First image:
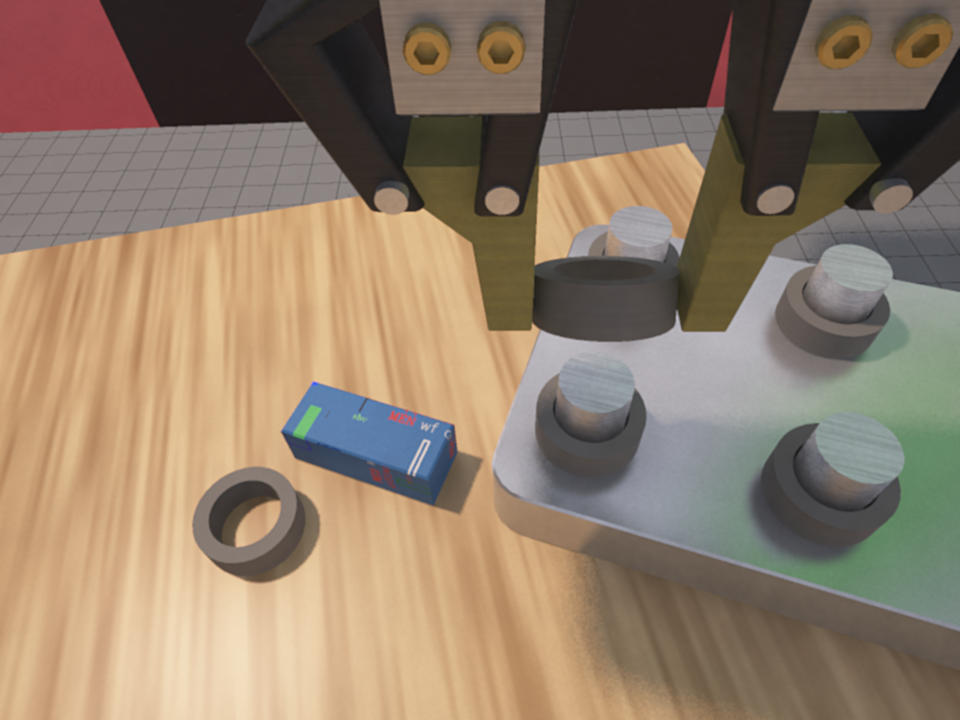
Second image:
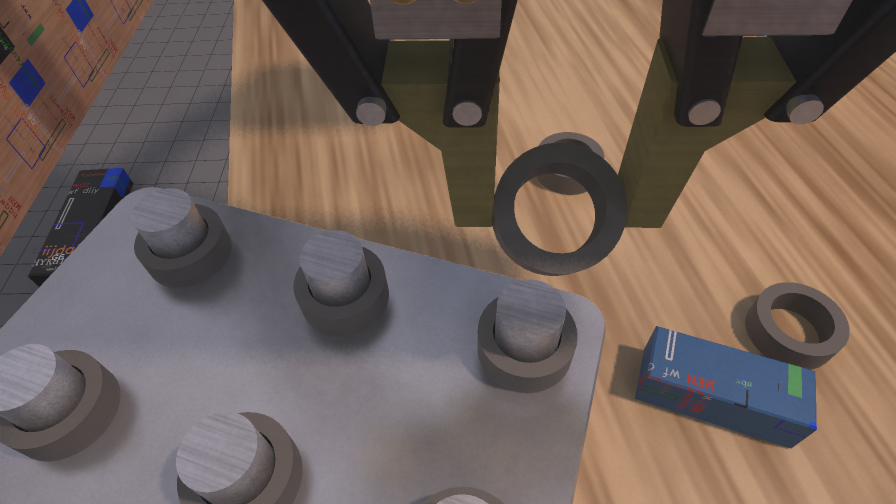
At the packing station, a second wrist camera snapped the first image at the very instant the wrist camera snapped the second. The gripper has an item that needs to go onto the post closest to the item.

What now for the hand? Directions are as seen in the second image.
Swing the item's rear end 7° left and 32° away from the camera, pivoting on its bottom. Move the item 1 mm left and 6 mm towards the camera. Then slide it straight on.
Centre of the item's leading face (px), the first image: (601, 320)
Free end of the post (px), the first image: (596, 381)
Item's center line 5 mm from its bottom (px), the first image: (602, 294)
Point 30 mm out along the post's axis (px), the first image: (614, 287)
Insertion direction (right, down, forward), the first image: [0.03, 0.61, 0.79]
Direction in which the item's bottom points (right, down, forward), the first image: [0.03, 0.94, 0.34]
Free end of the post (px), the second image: (531, 307)
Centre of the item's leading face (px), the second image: (552, 215)
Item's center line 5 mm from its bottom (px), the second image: (556, 211)
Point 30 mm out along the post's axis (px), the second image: (543, 229)
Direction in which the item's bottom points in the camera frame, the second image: [0.03, 0.09, 1.00]
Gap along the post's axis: 27 mm
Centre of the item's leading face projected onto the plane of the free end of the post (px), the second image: (539, 287)
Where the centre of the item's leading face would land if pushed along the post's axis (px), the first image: (586, 403)
